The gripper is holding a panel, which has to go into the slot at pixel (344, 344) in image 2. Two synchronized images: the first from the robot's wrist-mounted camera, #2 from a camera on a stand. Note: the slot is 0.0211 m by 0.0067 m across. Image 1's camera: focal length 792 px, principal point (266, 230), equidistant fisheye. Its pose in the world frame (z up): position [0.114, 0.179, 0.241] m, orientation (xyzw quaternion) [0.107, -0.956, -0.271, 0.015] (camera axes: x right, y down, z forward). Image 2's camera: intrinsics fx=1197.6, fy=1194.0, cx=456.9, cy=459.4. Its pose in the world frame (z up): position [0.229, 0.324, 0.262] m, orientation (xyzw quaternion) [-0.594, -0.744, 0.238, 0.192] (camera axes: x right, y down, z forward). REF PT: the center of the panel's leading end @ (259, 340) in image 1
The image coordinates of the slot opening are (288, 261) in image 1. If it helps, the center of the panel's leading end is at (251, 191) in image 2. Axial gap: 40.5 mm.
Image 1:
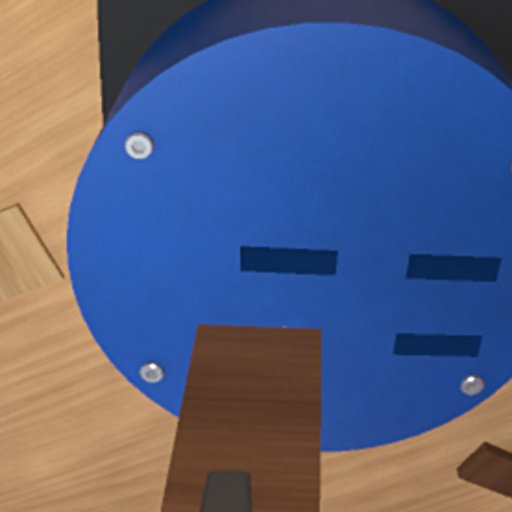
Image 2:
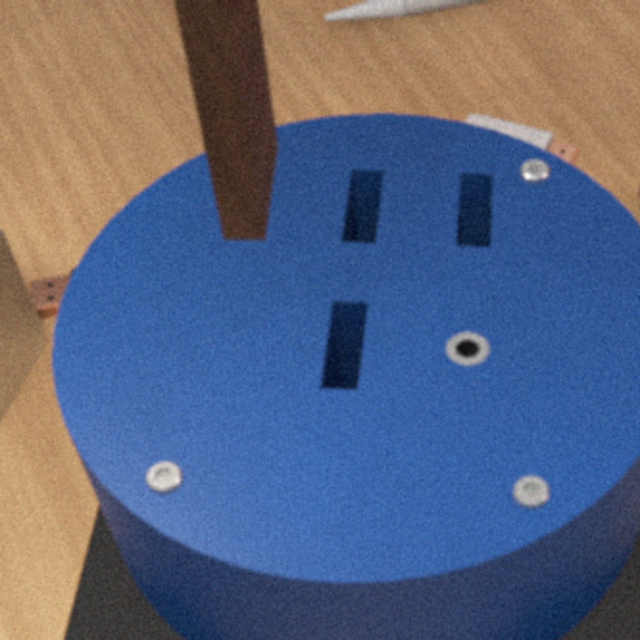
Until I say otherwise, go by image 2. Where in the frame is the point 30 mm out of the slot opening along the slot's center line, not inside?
(331, 221)

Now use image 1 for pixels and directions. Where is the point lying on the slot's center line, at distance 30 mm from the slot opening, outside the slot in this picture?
(287, 349)

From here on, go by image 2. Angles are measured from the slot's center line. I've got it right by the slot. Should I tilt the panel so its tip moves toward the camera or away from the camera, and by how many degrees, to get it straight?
Tip toward the camera, 1.8°

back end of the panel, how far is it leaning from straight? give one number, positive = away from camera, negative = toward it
-1.8°

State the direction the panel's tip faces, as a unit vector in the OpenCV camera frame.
[-0.02, 0.56, 0.83]

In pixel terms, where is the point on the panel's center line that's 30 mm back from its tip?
(222, 22)

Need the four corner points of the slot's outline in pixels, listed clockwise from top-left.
(332, 301), (368, 302), (357, 390), (319, 388)

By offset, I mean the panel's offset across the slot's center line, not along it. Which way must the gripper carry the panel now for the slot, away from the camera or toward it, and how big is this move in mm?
Away from the camera, 2.8 mm.

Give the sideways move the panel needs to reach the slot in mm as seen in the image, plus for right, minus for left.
+11.6 mm

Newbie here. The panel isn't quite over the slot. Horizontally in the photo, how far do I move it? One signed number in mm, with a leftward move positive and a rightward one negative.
-11.6 mm

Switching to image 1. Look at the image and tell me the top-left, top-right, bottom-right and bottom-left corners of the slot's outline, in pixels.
(240, 245), (338, 250), (335, 275), (240, 271)

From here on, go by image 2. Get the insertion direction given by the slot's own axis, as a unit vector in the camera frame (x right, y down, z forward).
[0.00, 0.58, 0.81]

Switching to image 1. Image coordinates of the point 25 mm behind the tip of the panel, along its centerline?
(248, 450)

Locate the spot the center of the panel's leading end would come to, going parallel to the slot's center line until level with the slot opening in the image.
(266, 217)

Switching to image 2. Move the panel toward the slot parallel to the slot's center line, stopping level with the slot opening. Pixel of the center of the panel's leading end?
(282, 364)

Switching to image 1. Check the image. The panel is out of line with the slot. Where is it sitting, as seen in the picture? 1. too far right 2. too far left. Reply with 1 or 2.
2

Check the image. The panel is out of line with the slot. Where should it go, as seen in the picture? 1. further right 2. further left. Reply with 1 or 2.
1
